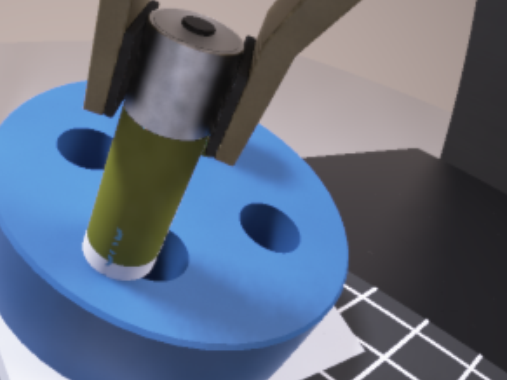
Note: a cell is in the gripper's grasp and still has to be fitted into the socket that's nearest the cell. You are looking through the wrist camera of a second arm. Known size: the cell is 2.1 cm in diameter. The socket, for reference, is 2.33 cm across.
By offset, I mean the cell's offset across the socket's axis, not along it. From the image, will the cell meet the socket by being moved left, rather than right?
No
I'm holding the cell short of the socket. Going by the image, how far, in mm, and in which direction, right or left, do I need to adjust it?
9 mm, right
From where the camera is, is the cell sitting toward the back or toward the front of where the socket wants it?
front
